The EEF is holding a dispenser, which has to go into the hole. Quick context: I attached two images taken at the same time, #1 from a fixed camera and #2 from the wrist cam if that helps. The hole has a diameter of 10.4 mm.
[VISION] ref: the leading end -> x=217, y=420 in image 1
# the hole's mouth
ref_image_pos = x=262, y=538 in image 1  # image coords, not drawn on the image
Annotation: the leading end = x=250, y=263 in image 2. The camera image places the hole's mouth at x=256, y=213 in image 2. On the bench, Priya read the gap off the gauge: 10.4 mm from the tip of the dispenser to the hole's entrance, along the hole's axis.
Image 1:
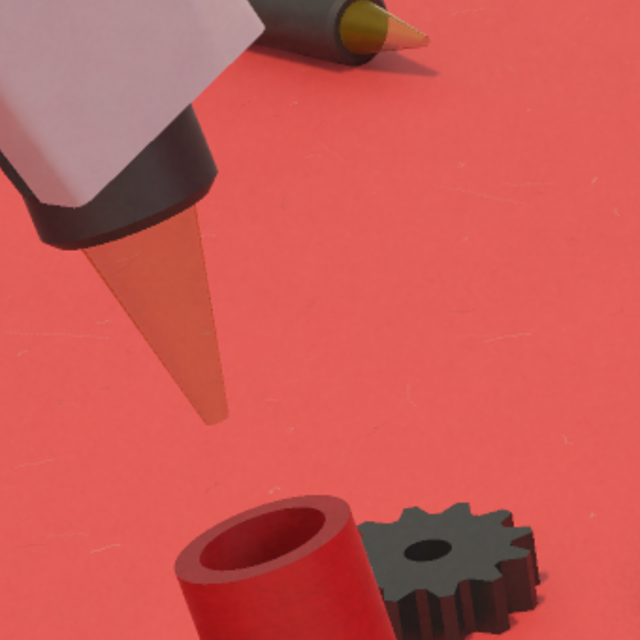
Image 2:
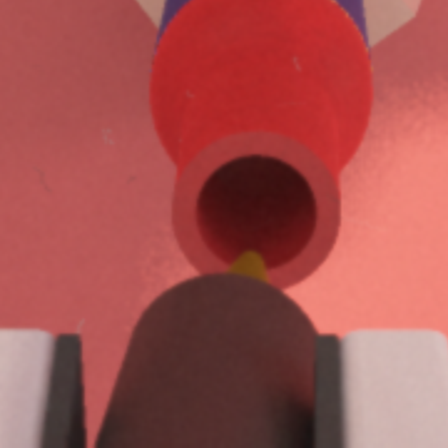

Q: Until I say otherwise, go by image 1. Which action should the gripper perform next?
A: Tilt the dispenser's back end 2.2° right and 3.8° to the near side, pivoting on its leading end. Then push it straight in.
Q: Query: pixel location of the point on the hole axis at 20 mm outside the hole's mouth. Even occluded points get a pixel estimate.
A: x=179, y=308
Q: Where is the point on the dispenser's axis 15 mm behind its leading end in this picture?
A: x=145, y=244
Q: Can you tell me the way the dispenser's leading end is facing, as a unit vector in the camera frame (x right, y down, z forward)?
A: [0.33, 0.91, 0.25]
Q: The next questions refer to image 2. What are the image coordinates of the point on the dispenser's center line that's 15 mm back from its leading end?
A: x=231, y=348
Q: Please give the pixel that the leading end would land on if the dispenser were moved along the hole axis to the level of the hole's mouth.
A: x=252, y=213
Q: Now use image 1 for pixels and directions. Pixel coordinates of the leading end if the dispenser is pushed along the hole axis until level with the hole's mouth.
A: x=260, y=538
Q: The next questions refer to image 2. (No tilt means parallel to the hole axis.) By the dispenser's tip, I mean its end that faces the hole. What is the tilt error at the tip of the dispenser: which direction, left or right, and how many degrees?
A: Right, 4.3°
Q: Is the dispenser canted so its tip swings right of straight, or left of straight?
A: Right
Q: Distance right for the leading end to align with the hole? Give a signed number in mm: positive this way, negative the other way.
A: 0
